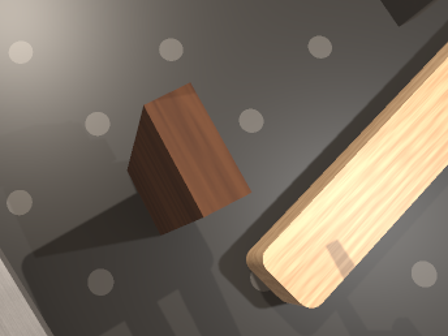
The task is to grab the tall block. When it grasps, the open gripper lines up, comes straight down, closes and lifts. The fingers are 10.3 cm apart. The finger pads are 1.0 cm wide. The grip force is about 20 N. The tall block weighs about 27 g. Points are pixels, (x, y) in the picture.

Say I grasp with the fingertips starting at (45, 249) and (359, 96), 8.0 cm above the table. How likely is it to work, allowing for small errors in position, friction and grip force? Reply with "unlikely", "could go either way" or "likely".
likely
